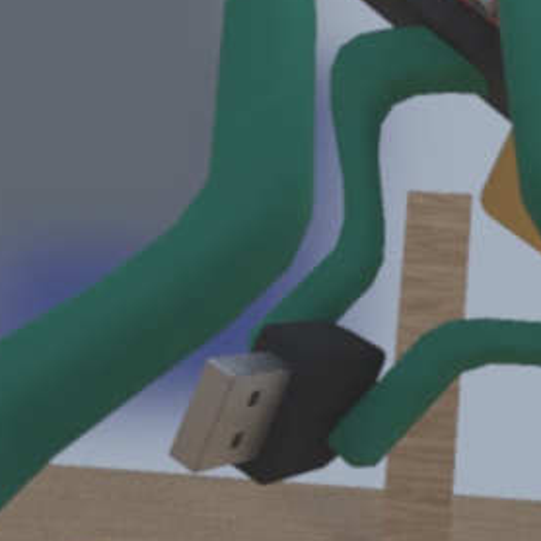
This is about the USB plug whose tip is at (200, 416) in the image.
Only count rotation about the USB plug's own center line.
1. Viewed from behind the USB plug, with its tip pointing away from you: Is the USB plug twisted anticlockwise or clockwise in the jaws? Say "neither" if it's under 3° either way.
clockwise

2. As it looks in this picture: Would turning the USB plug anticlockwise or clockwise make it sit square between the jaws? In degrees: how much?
14° clockwise

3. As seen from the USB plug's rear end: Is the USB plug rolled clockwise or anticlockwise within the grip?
clockwise
